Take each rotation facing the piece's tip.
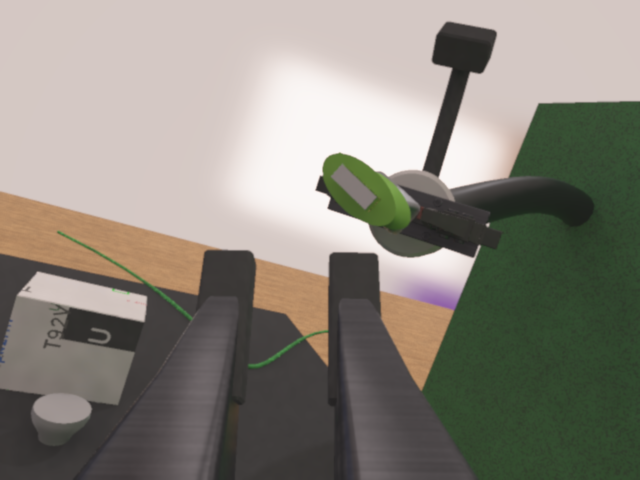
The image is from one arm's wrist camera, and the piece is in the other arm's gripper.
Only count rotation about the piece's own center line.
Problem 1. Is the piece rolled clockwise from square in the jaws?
Yes
